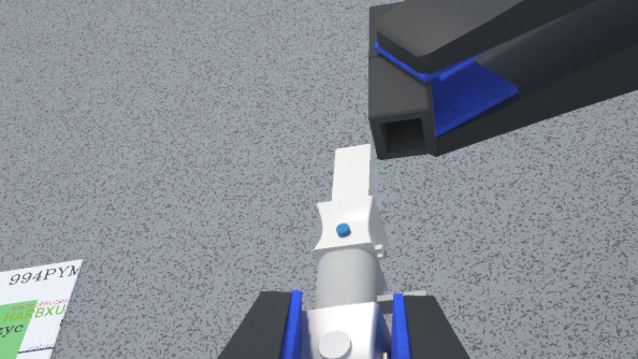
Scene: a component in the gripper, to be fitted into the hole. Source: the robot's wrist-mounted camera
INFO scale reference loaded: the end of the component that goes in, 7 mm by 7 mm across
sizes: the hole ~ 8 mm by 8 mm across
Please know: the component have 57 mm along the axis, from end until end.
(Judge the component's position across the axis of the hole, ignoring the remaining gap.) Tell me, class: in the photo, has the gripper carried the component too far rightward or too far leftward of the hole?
It has carried it too far leftward.
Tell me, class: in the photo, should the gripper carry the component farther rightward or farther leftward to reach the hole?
It should carry it farther rightward.
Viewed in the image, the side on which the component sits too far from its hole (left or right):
Left
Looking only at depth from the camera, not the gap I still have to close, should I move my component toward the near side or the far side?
Toward the near side.
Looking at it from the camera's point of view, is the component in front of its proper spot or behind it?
behind
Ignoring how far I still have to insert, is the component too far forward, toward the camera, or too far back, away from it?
It's too far back.
